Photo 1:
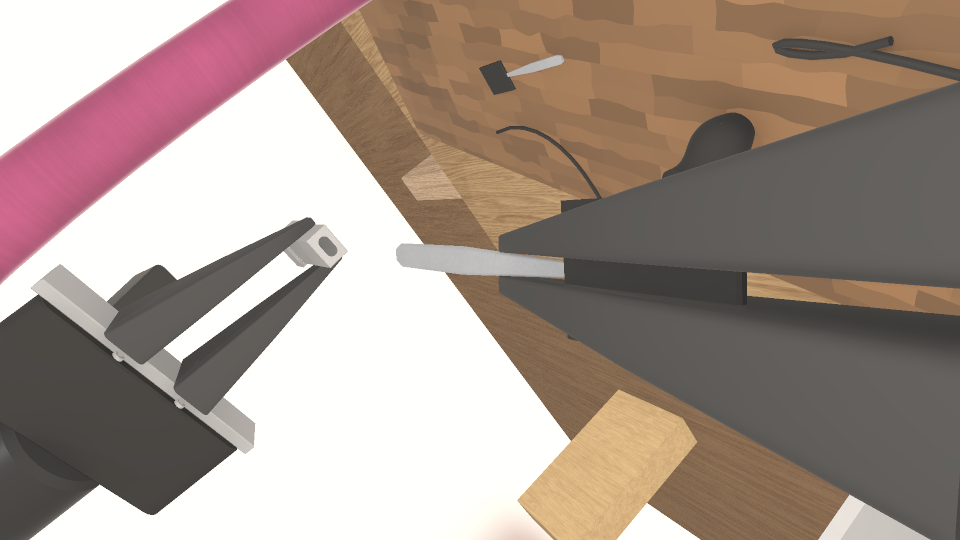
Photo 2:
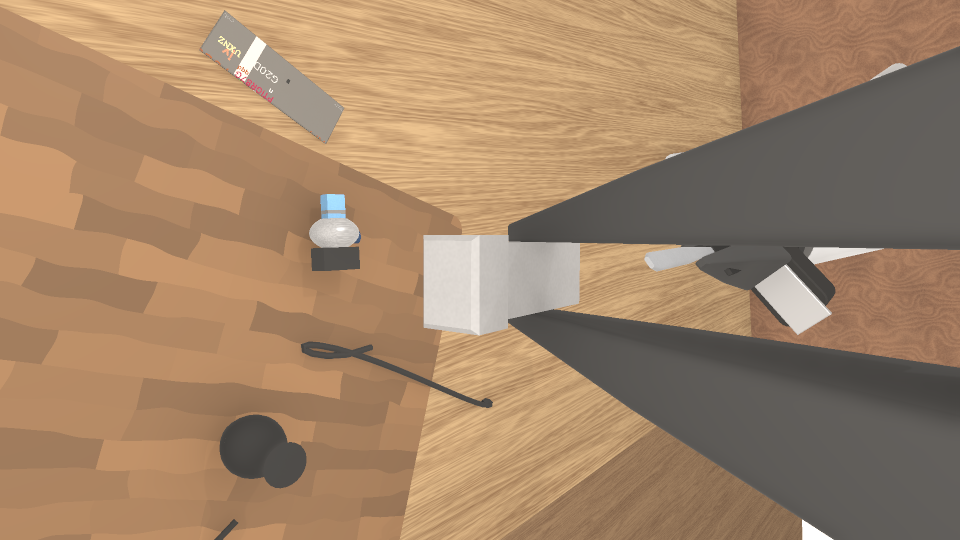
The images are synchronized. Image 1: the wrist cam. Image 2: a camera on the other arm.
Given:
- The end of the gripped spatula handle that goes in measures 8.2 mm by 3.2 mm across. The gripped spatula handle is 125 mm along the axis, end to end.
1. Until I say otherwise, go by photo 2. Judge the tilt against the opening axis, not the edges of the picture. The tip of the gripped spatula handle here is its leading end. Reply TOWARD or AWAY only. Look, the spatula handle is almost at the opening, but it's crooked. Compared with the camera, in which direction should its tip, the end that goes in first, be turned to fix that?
TOWARD
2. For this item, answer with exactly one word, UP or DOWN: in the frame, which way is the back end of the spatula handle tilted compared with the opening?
UP
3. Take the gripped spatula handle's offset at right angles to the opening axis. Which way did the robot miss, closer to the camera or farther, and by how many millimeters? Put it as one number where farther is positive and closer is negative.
-0.7 mm
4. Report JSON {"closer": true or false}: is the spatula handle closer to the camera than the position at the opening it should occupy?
{"closer": true}
